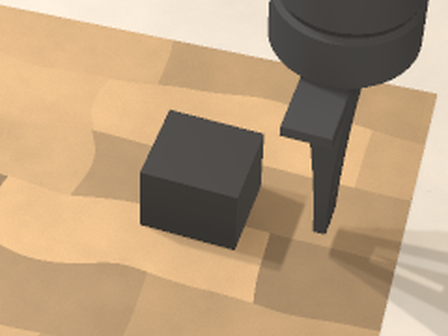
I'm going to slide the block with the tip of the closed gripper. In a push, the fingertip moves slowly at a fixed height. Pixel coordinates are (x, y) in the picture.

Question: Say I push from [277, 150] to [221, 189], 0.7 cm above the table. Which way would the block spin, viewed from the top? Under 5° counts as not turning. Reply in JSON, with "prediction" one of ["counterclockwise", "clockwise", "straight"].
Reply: {"prediction": "clockwise"}
